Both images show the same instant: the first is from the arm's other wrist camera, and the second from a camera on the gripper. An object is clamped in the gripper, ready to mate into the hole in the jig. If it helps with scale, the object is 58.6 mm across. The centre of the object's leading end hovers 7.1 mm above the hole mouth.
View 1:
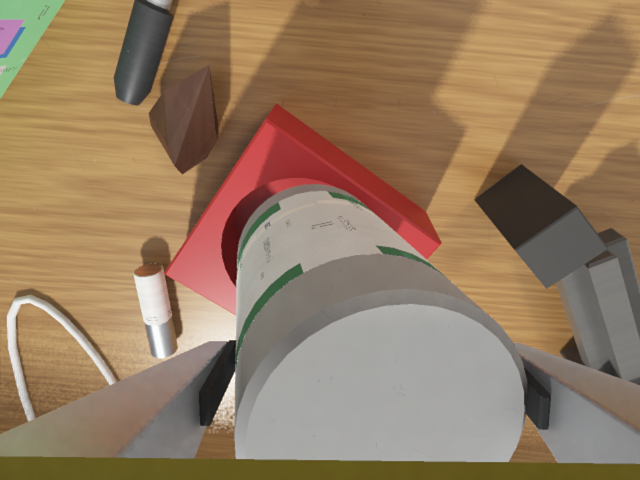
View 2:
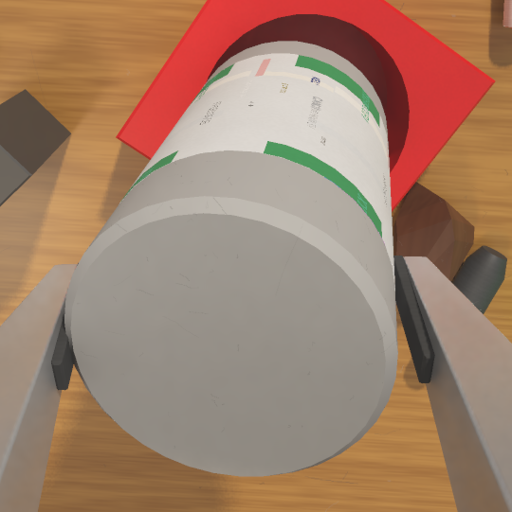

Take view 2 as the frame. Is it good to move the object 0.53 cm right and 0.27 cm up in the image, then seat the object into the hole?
No. Swing the object's tail end 10 deg right and 8 deg up in the image, pivoting on its leading end. Then make that move, and guide it straight in.
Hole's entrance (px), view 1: [299, 252]
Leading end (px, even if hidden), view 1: [311, 255]
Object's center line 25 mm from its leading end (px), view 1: [321, 278]
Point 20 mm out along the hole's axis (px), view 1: [295, 276]
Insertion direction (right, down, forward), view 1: [0.02, -0.42, 0.91]
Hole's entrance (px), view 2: [303, 120]
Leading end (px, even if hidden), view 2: [288, 134]
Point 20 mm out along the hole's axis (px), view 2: [310, 135]
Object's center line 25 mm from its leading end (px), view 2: [278, 166]
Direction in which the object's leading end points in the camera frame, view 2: [0.19, -0.39, 0.90]
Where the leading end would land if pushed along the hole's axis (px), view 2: [286, 128]
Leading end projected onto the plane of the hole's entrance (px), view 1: [311, 247]
